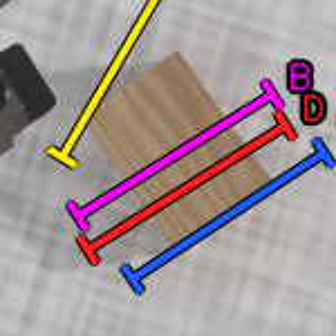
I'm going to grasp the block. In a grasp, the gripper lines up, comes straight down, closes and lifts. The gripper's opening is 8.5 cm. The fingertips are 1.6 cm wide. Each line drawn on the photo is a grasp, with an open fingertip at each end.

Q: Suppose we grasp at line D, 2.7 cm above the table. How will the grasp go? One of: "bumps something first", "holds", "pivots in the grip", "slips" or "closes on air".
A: closes on air
